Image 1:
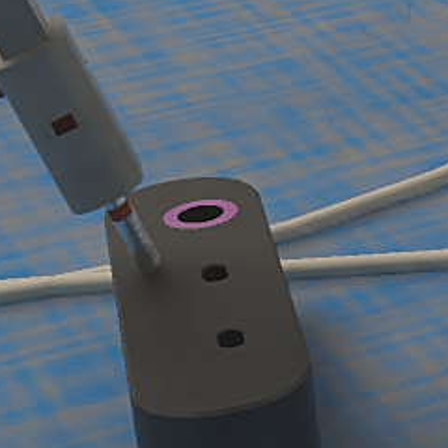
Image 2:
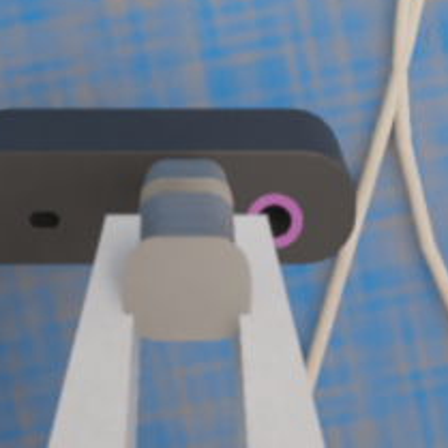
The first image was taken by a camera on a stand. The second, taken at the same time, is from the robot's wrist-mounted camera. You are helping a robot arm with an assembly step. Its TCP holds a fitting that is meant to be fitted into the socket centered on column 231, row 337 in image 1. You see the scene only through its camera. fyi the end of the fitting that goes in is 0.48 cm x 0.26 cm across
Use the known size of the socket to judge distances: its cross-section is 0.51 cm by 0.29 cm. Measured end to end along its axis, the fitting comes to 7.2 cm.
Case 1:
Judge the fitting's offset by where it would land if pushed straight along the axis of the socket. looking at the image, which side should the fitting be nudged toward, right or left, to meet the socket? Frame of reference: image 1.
right
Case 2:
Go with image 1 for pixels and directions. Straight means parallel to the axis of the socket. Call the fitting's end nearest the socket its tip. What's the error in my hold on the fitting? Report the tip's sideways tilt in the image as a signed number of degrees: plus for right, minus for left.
19°
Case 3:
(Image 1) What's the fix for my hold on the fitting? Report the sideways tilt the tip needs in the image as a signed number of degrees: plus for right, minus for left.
-19°
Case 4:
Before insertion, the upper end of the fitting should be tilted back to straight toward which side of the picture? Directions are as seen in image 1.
Right
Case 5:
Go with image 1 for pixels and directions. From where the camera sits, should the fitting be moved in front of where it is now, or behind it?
in front
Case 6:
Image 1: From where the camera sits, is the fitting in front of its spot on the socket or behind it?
behind
